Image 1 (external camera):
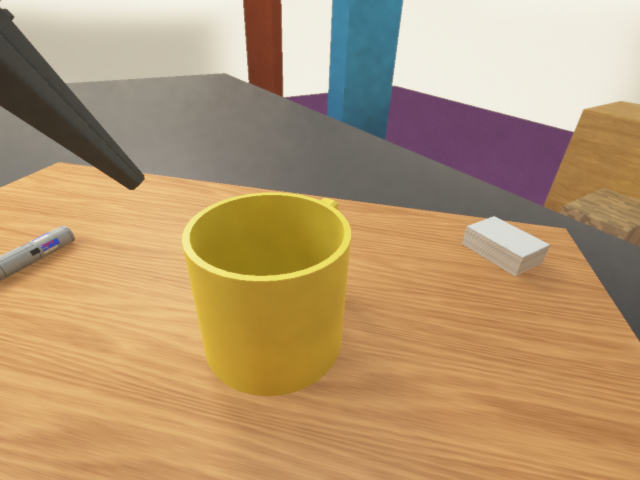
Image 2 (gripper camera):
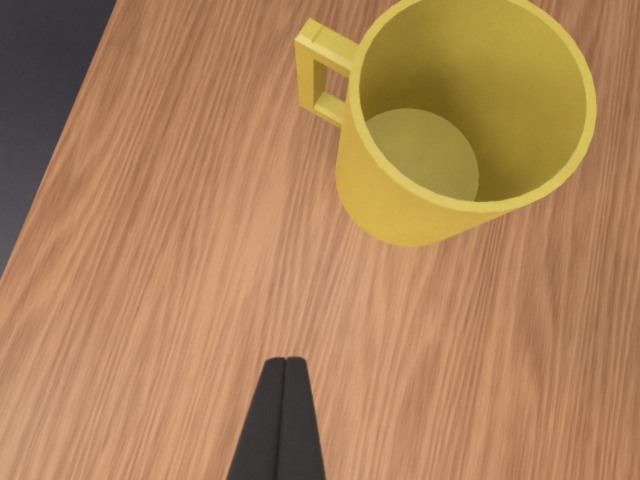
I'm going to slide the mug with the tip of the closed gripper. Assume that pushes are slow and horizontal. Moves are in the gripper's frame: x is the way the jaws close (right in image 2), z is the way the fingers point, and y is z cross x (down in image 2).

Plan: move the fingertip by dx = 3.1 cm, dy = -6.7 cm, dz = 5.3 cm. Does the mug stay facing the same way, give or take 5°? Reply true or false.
false

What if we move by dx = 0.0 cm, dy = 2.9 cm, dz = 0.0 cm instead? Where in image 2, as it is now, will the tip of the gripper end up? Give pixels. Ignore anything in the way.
(291, 419)

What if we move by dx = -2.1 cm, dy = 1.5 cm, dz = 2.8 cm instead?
(243, 336)
